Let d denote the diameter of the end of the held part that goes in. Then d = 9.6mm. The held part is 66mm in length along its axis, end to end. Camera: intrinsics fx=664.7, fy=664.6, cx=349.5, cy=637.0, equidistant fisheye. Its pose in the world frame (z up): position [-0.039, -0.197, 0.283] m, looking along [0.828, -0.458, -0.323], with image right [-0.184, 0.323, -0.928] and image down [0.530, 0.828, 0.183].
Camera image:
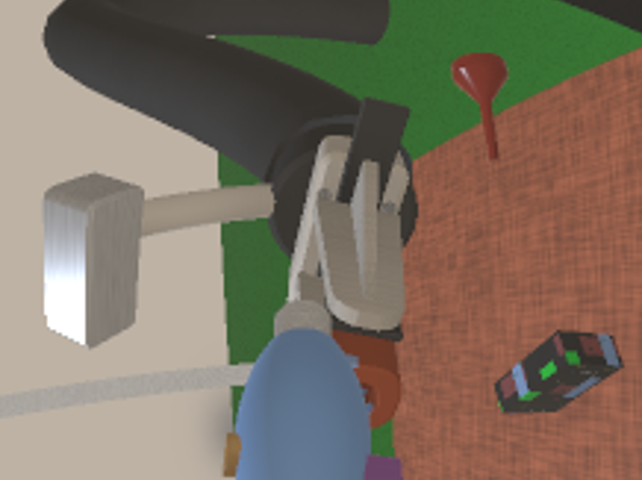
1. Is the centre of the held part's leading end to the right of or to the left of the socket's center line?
Left

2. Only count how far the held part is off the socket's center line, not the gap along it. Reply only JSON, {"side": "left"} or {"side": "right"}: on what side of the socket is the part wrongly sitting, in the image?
{"side": "left"}

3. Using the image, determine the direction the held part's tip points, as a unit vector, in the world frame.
[-0.19, -0.95, -0.25]

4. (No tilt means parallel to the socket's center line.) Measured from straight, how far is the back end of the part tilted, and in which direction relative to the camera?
11°, away from the camera

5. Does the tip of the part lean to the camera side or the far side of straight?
It leans to the camera side, by 11°.

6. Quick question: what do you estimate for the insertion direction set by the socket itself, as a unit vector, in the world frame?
[0.00, -0.96, -0.29]

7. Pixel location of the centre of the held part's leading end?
(302, 319)

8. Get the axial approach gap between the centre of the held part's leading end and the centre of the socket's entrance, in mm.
29.2

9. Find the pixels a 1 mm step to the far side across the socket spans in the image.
3.2

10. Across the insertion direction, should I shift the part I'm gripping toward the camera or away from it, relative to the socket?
I should shift it away from the camera.

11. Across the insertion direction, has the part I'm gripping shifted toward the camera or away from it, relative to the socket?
It has shifted toward the camera.

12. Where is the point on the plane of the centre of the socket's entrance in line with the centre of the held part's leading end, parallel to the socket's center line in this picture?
(305, 251)

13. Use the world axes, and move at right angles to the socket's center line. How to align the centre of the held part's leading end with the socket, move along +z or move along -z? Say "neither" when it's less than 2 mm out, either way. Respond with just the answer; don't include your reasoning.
-z

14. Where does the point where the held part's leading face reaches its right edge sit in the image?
(329, 318)

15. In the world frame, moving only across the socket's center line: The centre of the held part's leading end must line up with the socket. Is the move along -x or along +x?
+x

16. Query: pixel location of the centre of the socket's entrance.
(357, 400)

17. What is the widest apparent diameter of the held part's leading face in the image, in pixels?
54

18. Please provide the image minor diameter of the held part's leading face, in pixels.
38

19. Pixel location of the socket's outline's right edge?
(378, 399)

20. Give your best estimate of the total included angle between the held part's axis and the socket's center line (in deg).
11
